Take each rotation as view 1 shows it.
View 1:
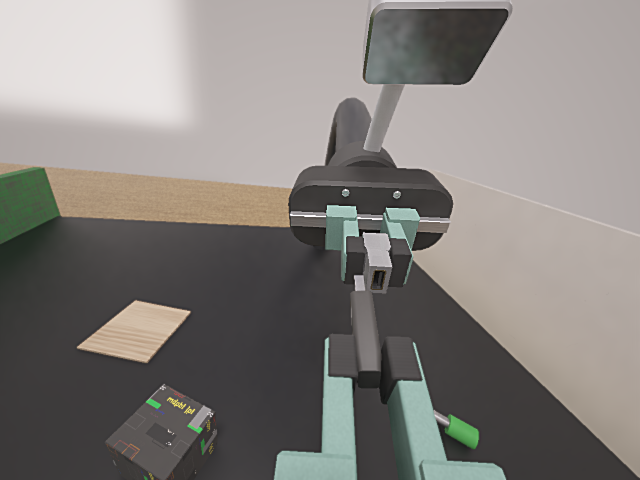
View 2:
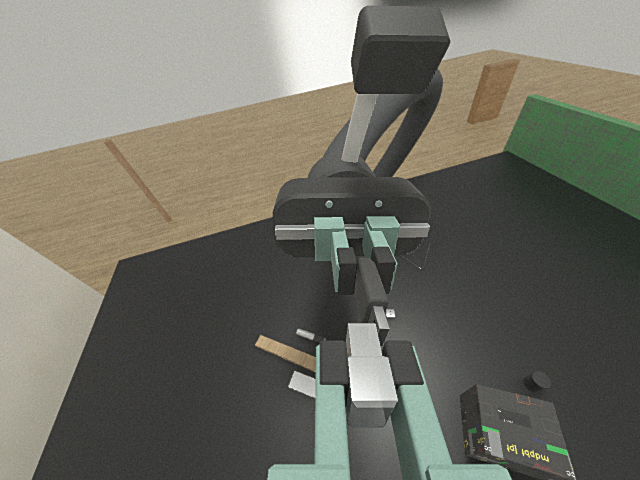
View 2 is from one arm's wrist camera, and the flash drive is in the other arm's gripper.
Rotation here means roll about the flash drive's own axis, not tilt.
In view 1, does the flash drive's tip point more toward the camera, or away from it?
Away

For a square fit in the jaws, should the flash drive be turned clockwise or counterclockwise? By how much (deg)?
Clockwise, 6 degrees
